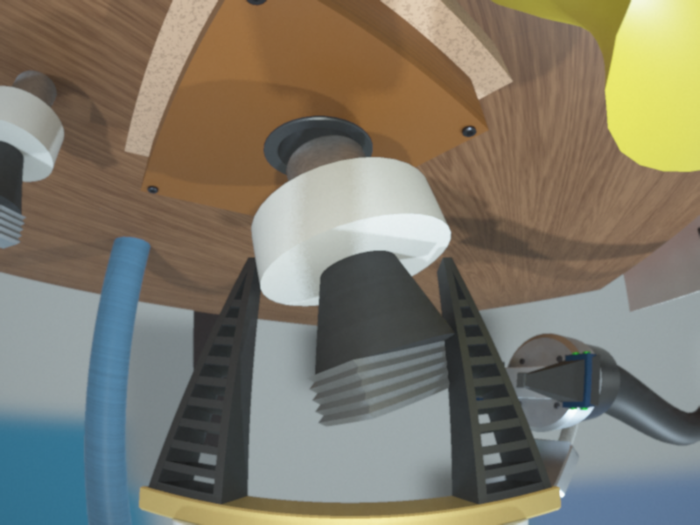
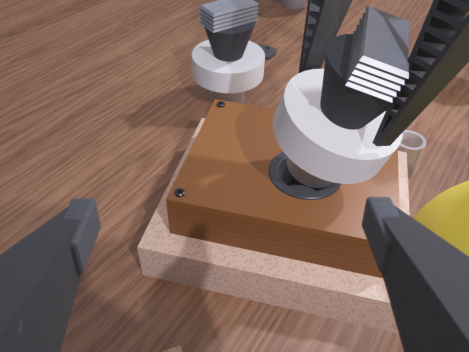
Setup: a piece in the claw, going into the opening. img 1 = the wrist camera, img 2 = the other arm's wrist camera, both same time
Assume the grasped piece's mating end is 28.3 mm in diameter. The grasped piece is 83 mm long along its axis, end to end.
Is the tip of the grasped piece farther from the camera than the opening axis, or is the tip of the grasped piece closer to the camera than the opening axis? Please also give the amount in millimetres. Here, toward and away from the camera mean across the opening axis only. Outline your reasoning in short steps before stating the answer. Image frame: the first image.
The first image: tip at [325, 162], opening at [318, 153]
The second image: tip at [310, 167], opening at [305, 171]
Let g be the gap along the axis, d the offset away from the first image's camera, and s the offset to the right in the first image
s ≈ 2.4 mm
In the first image it looks 3.2 mm out along the axis: 0.82 g + 0.57 d - 0.01 s = 3.2
In the second image it looks 2.7 mm out along the axis: 0.74 g - 0.4 d - 0.54 s = 2.7
Solving: g = 4.8 mm, d = -1.2 mm
Answer: Closer, 1.2 mm
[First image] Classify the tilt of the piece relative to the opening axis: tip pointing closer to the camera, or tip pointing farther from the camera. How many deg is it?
Farther, 8°
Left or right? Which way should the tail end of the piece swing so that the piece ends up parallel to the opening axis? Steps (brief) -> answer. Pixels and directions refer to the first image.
Tip at [325, 162]
50 mm back along its center line: [365, 293]
If it were straight, that would be at [329, 303]
The difference has a component of 35.5 px right
At about 3.37 px/mm, that's 35.5 / 3.37 = 10.5 mm
Its tail end leans asin(10.5 / 50) = 12° that way, so its tip points left
Answer: Left
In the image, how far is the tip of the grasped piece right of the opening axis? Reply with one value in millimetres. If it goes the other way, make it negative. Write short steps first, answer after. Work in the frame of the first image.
Tip at [325, 162], opening at [318, 153]
Gap along the axis ≈ 4.7 mm
Pushed straight in, it lands at [324, 151]
Its miss has a component of 6.7 px right
Scale that way ≈ 2.75 px/mm
Offset = 6.7 / 2.75 = 2.4 mm
Answer: 2.4
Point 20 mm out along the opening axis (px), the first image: [318, 202]
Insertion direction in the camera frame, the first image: [-0.05, -0.96, 0.27]
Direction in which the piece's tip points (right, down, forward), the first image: [-0.27, -0.89, 0.38]
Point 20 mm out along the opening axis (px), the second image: [310, 142]
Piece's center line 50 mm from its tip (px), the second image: [351, 98]
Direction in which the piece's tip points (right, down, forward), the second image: [-0.23, 0.60, 0.76]
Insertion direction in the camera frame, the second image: [-0.03, 0.72, 0.69]
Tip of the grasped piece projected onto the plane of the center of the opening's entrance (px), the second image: [309, 173]
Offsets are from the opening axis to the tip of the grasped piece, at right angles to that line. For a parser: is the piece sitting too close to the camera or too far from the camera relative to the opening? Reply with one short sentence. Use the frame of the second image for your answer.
It is too close to the camera.
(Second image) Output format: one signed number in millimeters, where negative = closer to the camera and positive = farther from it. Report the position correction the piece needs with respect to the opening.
1.3
